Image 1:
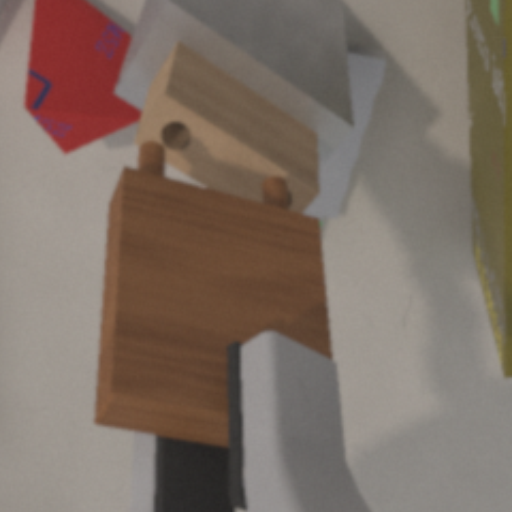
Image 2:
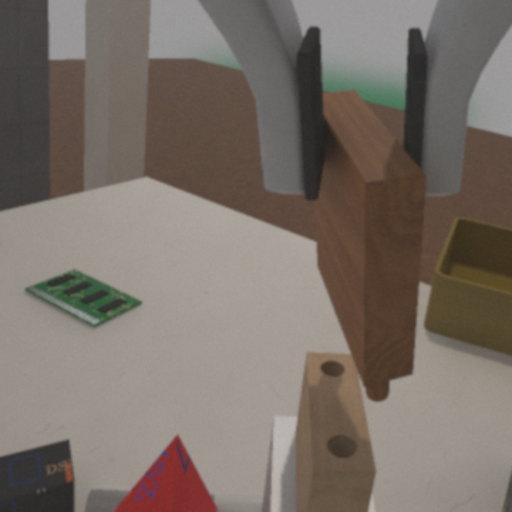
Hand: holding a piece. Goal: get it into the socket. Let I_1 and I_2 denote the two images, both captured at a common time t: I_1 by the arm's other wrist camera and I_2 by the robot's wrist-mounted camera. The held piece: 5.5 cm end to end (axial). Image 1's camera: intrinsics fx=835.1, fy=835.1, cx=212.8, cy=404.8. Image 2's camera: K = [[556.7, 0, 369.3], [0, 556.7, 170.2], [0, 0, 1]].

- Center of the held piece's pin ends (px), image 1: (214, 166)
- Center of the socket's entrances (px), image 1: (228, 168)
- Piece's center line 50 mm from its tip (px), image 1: (218, 402)
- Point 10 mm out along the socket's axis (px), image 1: (225, 195)
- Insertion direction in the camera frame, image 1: [0.07, -0.72, 0.70]
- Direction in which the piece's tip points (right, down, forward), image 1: [-0.01, -0.87, 0.49]
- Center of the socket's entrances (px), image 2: (336, 403)
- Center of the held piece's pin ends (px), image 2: (359, 350)
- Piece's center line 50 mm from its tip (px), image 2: (359, 153)
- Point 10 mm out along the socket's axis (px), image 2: (343, 365)
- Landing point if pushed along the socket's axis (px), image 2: (353, 388)
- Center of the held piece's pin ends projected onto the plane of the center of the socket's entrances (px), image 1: (218, 138)
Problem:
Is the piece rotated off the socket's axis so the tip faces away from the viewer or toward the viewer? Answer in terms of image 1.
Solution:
Toward
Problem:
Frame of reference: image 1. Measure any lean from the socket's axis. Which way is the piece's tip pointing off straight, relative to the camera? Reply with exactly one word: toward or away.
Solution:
toward
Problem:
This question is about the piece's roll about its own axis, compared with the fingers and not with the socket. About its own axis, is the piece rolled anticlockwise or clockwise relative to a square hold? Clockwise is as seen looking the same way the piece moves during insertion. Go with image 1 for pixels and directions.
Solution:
Anticlockwise
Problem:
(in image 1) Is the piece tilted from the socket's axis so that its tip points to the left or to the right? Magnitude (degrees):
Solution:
Left, 6°
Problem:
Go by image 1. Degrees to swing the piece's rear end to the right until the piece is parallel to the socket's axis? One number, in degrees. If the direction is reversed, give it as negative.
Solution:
-6
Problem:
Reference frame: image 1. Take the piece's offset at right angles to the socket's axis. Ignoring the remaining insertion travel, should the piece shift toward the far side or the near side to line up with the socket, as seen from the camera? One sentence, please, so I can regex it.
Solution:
It should shift toward the far side.
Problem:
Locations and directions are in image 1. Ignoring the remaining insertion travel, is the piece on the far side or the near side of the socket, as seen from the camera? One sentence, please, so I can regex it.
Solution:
It is on the near side.
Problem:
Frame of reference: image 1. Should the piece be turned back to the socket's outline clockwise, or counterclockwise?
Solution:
clockwise
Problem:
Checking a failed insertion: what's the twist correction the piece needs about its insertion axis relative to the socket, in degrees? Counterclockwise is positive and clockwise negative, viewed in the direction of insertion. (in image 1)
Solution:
-11°
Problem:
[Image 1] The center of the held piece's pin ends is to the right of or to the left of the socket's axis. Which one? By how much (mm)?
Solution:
Left, 2.6 mm
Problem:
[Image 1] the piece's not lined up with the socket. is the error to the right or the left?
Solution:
to the left
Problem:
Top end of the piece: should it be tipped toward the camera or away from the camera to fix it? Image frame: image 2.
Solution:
away
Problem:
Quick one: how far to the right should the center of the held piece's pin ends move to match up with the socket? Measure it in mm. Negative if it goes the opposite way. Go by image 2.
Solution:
-3.0
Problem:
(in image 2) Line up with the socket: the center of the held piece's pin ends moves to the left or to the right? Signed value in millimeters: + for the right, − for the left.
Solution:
-3.0
